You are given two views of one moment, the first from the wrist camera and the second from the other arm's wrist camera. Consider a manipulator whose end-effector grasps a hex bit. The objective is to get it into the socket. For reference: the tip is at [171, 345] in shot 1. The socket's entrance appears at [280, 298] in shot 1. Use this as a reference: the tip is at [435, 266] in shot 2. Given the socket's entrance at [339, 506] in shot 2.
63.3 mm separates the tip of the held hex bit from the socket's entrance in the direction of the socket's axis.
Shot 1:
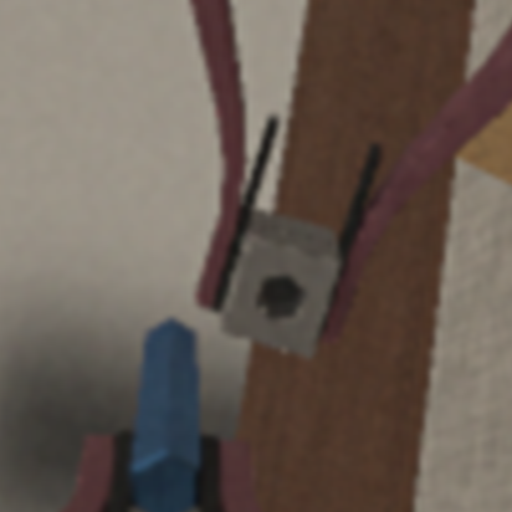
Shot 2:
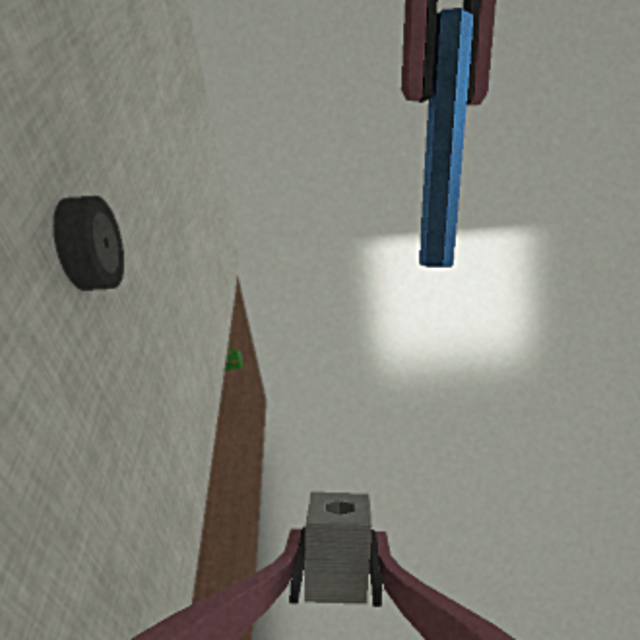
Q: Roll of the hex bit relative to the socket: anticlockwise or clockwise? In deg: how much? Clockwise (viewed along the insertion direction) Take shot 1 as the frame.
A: Unclear from this view: probably between 9 deg anticlockwise and 37 deg anticlockwise. I'd look again from closer, or from another side.

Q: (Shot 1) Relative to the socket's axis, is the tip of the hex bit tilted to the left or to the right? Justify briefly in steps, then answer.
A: Tip at [171, 345]
30 mm back along its center line: [168, 425]
If it were straight, that would be at [160, 432]
The difference has a component of 8.0 px to the right
At about 9.06 px/mm, that's 8.0 / 9.06 = 0.9 mm
Its rear end leans asin(0.9 / 30) = 2° that way, so its tip points to the left
So: Left

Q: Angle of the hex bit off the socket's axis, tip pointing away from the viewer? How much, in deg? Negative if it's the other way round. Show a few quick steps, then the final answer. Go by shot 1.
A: Tip at [171, 345]
30 mm back along its center line: [168, 425]
If it were straight, that would be at [160, 432]
The difference has a component of 6.9 px toward the viewer
At about 8.63 px/mm, that's 6.9 / 8.63 = 0.8 mm
Its rear end leans asin(0.8 / 30) = 2° that way, so its tip points away from the viewer
So: 2

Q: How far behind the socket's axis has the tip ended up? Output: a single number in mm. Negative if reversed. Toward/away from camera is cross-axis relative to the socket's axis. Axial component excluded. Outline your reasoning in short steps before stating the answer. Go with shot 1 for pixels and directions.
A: Shot 1: tip at [171, 345], socket at [280, 298]
Shot 2: tip at [435, 266], socket at [339, 506]
Let g be the gap along the axis, d the offset away from shot 1's camera, and s the offset to the right in shot 1
s ≈ -16.2 mm
In shot 1 it looks 4.6 mm out along the axis: 0.29 g + 0.95 d + 0.1 s = 4.6
In shot 2 it looks 53.1 mm out along the axis: 0.89 g + 0.43 d - 0.12 s = 53.1
Solving: g = 63.7 mm, d = -12.9 mm
So: -12.9

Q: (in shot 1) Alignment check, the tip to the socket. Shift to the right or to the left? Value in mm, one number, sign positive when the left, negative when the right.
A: -16.2

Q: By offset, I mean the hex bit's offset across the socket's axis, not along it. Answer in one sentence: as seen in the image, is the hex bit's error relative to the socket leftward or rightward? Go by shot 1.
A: Its error is leftward.
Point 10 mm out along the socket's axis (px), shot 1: [282, 315]
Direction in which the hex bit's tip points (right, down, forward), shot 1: [-0.02, -0.14, 0.99]
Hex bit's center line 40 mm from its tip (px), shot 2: [450, 60]
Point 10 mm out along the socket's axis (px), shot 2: [341, 471]
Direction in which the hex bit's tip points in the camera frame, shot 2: [-0.03, 0.95, 0.32]
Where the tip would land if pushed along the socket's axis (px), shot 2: [414, 523]
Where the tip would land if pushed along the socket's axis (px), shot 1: [186, 227]

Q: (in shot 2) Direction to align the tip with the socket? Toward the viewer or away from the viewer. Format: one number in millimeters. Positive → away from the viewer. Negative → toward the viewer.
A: 6.3

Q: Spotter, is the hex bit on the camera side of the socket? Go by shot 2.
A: Yes
